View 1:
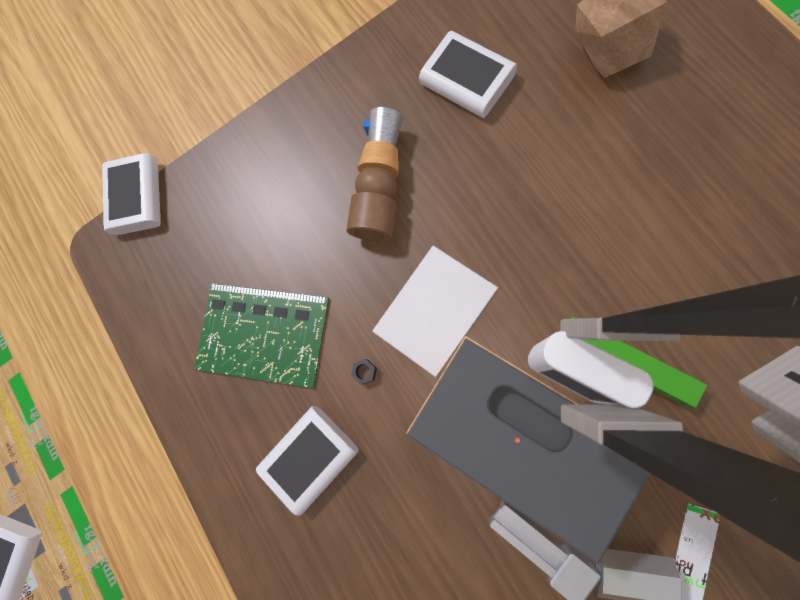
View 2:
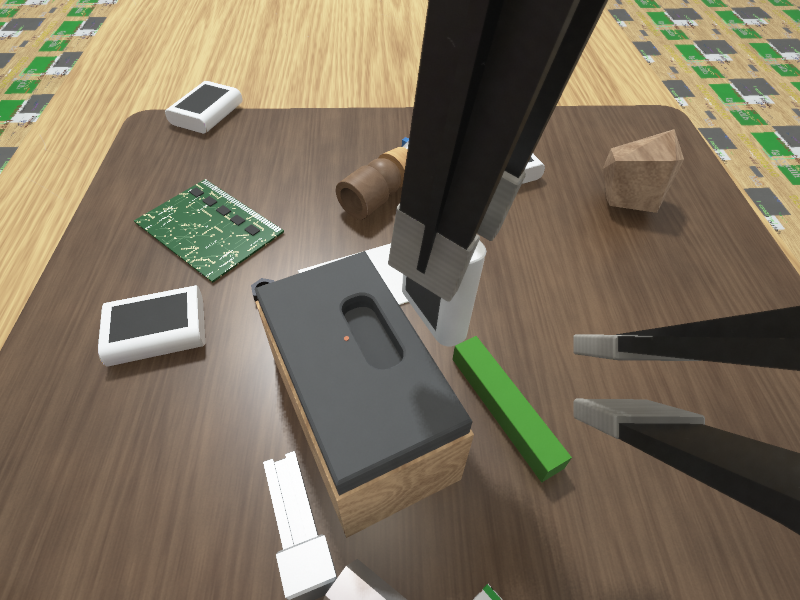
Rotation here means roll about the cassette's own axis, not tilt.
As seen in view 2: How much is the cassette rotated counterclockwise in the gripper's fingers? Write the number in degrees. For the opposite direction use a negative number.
-28

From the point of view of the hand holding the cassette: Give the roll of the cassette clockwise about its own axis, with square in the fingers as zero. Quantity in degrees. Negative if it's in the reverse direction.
28

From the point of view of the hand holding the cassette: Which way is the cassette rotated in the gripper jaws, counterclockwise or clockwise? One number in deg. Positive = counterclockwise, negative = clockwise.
-28

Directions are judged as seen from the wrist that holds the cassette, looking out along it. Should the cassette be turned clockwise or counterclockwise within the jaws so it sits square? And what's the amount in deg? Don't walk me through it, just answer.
Counterclockwise, 28 degrees
